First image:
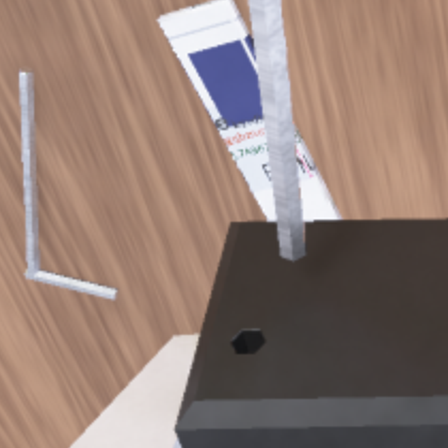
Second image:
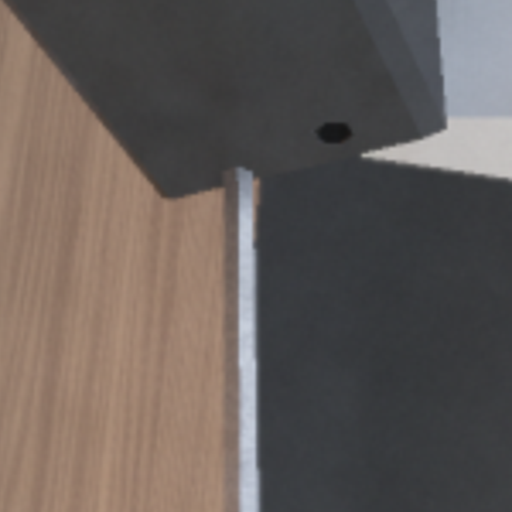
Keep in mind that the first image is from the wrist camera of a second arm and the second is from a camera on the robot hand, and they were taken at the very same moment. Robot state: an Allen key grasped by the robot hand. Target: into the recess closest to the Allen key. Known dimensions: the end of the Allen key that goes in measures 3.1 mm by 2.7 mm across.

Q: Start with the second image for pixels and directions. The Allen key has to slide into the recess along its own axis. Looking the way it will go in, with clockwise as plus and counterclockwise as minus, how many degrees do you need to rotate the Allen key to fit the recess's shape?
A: -23°
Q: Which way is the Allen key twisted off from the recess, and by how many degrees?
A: Clockwise, 23°
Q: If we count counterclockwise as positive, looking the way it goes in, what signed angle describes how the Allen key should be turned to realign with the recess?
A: 23°
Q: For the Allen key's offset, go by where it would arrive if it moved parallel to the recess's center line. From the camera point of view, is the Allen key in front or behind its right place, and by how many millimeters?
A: In front, 1.7 mm
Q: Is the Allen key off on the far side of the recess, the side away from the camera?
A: No
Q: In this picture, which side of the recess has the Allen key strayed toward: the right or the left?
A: It has strayed toward the left.
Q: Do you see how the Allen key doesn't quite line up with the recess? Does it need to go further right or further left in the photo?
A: It needs to go further right.
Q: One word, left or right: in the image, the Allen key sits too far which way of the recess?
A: left
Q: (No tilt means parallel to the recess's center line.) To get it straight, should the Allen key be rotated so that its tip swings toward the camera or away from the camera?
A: Toward the camera
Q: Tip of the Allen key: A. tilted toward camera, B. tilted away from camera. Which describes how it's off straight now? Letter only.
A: B
